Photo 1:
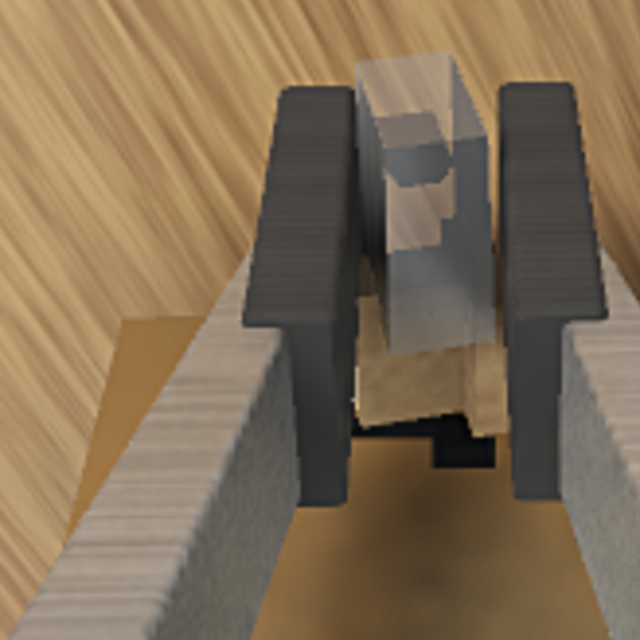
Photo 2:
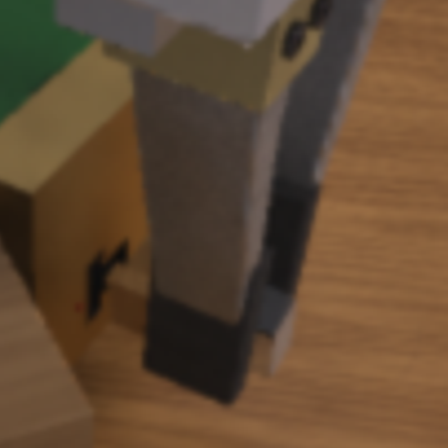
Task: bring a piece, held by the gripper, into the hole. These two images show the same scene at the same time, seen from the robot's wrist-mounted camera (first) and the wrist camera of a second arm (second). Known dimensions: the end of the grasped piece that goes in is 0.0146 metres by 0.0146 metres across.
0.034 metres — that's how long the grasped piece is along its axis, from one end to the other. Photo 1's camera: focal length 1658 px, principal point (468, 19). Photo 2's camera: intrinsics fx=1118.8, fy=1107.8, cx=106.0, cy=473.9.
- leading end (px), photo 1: (427, 395)
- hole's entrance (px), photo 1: (411, 409)
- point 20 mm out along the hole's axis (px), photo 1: (408, 249)
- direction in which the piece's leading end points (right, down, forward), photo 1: [0.01, 0.89, 0.46]
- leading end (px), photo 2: (126, 274)
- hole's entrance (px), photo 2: (107, 273)
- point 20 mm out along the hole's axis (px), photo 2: (195, 311)
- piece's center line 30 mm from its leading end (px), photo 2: (264, 332)
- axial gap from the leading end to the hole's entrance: 5.2 mm
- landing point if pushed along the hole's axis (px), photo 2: (103, 264)
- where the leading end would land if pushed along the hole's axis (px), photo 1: (428, 435)

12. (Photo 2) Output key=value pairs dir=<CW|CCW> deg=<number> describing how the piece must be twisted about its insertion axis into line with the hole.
dir=CW deg=12

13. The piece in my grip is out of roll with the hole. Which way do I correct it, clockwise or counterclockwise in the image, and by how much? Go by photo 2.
Clockwise, by 12°.

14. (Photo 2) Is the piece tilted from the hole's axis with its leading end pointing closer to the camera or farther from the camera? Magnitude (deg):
closer, 1°

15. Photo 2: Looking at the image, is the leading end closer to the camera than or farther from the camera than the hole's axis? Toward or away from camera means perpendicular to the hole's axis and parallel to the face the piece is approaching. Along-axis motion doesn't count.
closer

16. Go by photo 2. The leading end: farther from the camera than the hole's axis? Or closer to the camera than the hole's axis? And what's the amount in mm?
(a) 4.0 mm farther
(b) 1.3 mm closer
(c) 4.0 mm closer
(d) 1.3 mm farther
c
